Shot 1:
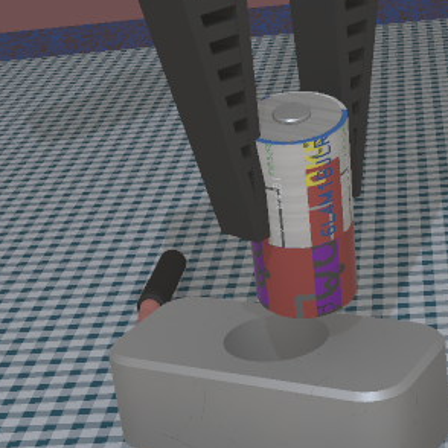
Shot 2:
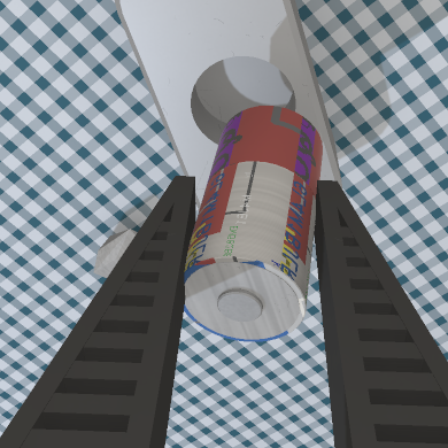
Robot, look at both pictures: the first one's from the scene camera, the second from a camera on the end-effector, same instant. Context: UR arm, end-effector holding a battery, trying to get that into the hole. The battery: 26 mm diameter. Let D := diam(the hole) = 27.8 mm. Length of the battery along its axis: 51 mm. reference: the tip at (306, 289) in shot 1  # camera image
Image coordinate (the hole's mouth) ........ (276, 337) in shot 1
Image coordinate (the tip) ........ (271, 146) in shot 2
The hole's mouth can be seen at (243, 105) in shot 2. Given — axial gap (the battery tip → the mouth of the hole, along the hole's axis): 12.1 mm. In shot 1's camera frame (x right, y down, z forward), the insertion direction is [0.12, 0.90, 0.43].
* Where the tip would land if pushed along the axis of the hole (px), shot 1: (311, 331)

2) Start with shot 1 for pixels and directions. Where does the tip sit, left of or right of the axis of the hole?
Right
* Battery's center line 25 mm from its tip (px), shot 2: (257, 215)
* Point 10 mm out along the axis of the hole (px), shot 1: (271, 302)

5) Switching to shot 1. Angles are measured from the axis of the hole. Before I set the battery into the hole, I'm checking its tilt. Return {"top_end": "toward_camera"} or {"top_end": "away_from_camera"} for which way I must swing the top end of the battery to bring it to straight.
{"top_end": "away_from_camera"}

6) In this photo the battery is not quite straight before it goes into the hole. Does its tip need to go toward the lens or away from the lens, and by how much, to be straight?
Toward the lens, 12°
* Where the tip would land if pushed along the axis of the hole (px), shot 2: (271, 124)
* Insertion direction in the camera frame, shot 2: [0.03, -0.50, 0.87]

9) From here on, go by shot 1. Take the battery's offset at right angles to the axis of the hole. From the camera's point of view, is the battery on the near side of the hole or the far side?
The far side.
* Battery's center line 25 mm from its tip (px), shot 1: (299, 206)
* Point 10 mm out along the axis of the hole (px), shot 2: (242, 122)

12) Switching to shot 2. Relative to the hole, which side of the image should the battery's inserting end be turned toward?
Left

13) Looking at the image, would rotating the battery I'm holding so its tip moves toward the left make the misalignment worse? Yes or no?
No

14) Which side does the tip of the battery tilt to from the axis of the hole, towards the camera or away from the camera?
Towards

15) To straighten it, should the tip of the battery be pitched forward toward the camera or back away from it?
The tip should be pitched back away from the camera.
